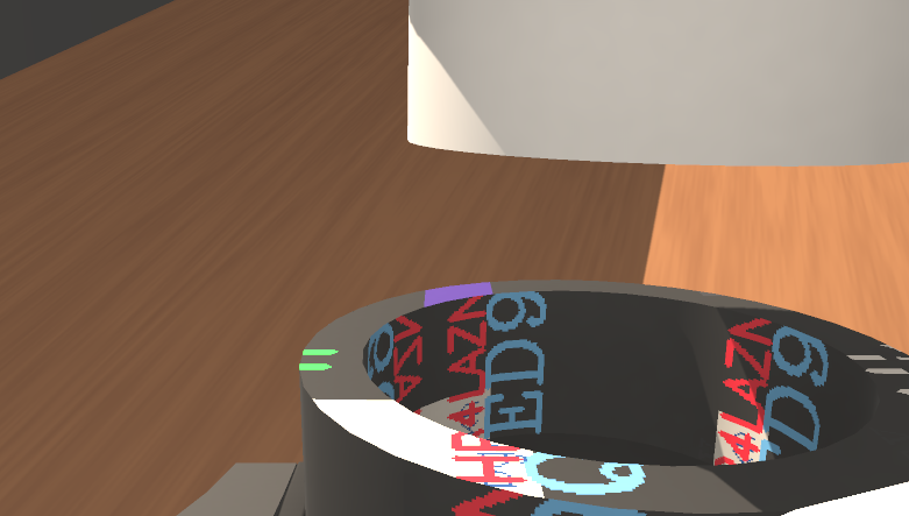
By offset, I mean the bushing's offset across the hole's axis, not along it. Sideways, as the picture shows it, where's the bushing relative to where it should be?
Too far right

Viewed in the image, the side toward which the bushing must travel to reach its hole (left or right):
Left

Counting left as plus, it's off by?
-2.4 mm

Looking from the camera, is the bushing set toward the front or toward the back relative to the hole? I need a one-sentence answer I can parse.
It is set toward the back.

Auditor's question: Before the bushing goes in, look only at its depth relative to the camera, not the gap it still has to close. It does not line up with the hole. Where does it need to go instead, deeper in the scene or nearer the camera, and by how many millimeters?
Nearer the camera, 3.2 mm
